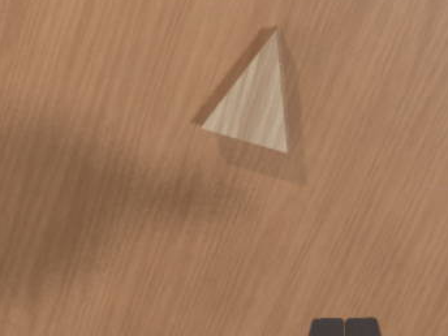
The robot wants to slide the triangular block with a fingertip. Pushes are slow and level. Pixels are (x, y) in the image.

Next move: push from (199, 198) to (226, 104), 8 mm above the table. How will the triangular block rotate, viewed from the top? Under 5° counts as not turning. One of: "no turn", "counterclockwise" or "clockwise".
clockwise
